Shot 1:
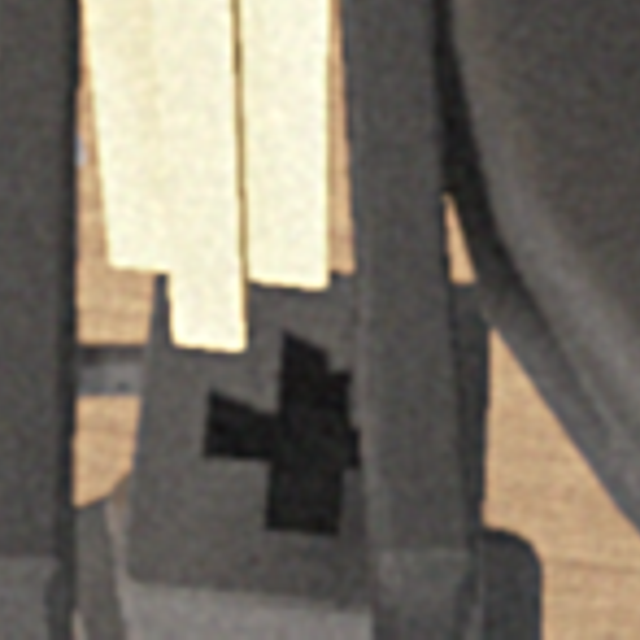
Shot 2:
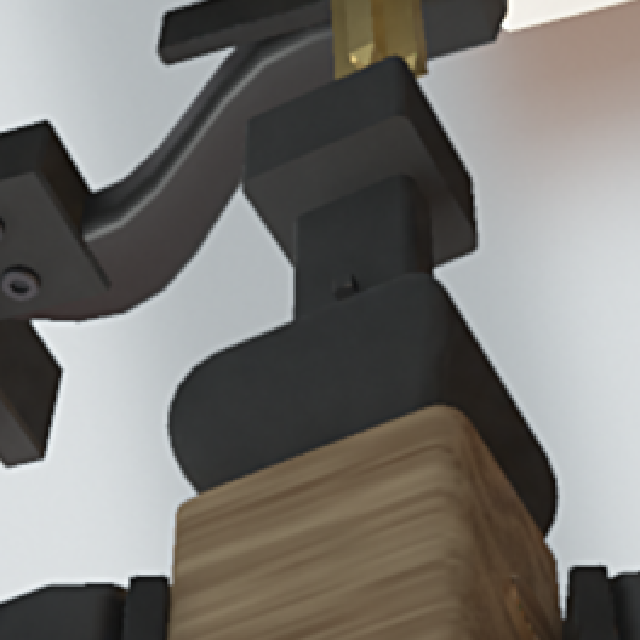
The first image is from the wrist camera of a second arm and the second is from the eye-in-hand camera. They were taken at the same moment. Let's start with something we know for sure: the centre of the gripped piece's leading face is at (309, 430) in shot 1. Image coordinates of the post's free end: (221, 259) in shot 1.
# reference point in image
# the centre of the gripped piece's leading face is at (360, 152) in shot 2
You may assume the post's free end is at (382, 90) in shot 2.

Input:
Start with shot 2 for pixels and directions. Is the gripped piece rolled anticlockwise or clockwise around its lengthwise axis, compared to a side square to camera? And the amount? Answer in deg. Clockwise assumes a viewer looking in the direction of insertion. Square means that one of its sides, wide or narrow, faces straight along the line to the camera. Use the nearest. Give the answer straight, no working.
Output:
26.0 degrees anticlockwise
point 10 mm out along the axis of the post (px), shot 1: (227, 378)
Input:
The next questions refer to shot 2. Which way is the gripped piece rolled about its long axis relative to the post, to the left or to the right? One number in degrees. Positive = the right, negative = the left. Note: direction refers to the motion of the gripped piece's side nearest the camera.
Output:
0.8
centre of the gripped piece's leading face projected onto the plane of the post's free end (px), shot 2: (354, 65)
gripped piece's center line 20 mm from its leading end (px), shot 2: (364, 321)
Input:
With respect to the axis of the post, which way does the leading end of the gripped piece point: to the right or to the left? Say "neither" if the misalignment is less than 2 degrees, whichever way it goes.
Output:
neither
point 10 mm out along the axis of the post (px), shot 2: (389, 163)
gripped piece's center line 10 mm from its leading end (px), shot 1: (317, 536)
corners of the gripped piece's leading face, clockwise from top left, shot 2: (240, 120), (401, 48), (477, 183), (324, 247)
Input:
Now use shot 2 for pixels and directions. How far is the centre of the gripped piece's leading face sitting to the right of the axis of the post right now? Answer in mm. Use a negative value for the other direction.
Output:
-2.1
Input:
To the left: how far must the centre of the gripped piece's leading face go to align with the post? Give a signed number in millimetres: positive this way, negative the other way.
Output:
-2.1
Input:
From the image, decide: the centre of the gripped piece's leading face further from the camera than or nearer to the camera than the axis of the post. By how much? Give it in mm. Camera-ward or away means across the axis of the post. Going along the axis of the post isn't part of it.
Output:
2.6 mm nearer
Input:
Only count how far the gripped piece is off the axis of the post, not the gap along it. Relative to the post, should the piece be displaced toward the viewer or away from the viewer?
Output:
Away from the viewer
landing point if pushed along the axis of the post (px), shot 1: (310, 291)
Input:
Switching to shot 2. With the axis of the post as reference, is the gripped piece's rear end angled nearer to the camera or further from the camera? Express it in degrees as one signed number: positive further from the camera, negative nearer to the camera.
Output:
-1.5
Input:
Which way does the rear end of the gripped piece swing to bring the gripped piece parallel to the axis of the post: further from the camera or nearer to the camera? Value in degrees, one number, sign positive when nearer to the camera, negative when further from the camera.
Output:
-1.5
